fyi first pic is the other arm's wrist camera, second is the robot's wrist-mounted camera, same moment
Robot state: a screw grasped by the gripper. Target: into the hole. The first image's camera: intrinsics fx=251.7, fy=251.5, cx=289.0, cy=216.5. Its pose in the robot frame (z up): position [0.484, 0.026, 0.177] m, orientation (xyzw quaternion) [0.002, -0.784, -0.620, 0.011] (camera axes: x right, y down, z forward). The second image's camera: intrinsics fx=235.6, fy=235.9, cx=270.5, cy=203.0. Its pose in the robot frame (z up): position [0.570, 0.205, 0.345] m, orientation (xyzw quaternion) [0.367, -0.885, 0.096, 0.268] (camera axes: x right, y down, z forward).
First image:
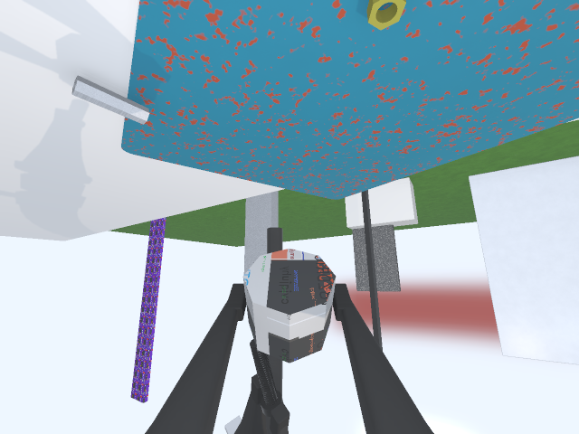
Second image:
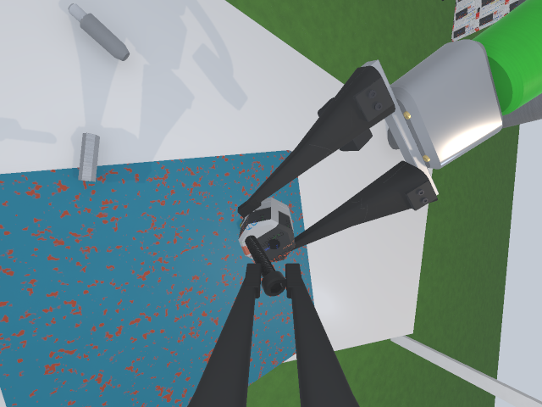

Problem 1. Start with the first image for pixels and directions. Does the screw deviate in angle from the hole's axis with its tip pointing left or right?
Left

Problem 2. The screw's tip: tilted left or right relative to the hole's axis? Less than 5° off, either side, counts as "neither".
Left

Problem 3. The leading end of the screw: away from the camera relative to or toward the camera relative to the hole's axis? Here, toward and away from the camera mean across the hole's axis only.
Away

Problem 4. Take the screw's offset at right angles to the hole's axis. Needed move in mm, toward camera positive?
6 mm

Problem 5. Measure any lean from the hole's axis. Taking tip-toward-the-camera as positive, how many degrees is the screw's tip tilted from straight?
-20.5 degrees

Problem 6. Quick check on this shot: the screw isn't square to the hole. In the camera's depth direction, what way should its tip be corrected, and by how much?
Toward the camera, 20.5°

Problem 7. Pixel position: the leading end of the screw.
(256, 341)

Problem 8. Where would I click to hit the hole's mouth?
(294, 333)

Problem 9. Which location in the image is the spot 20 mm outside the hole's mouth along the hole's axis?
(294, 356)

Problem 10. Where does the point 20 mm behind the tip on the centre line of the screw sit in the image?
(264, 373)

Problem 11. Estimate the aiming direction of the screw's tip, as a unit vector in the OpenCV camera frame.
[-0.20, -0.96, -0.17]

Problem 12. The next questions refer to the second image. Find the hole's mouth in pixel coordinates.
(273, 244)

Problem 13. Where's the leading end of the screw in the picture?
(250, 240)

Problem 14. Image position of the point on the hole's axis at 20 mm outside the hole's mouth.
(273, 264)

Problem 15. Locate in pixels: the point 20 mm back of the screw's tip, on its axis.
(261, 259)

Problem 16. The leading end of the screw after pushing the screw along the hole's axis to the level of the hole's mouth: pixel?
(251, 228)

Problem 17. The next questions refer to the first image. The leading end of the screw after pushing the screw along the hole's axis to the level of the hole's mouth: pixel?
(255, 326)
